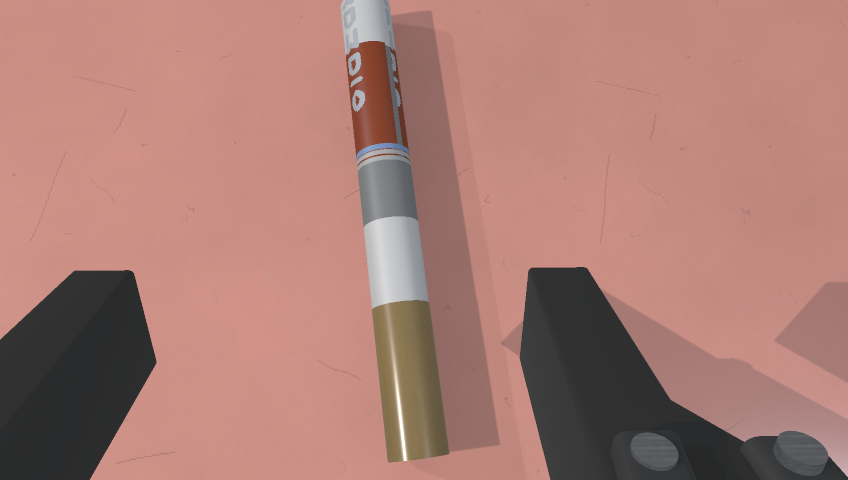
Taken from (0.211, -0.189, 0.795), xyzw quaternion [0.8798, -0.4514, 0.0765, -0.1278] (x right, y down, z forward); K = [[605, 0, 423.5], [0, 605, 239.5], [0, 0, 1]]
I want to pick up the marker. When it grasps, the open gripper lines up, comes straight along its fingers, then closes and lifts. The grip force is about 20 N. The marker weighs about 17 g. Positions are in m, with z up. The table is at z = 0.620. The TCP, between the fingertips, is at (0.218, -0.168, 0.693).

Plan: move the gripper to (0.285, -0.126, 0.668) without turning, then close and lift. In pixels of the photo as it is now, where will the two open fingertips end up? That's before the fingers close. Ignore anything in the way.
(250, 18) and (509, 19)

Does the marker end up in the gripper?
No
